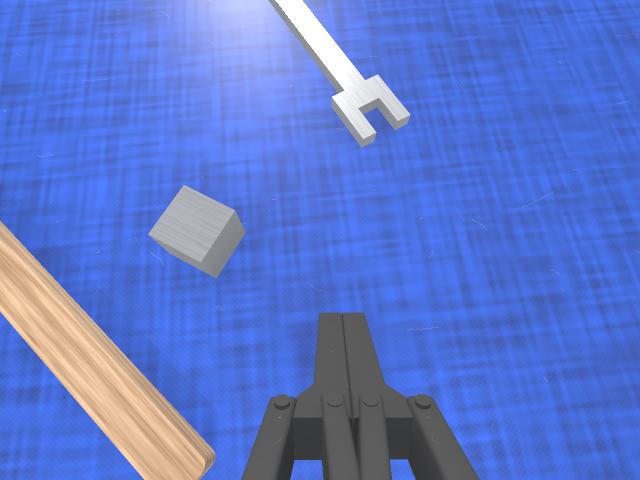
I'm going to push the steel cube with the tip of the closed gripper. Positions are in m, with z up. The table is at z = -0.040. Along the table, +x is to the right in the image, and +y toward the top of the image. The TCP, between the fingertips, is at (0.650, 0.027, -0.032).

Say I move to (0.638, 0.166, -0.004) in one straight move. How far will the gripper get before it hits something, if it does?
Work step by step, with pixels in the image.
Path of the gripper's tip: (341, 329) to (314, 22)
Height above the table: 0.008 m to 0.036 m
Nothing is in the way.
Answer: All the way

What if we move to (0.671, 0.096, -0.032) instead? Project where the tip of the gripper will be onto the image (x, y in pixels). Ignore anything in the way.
(382, 183)

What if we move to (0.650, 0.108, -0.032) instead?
(338, 161)
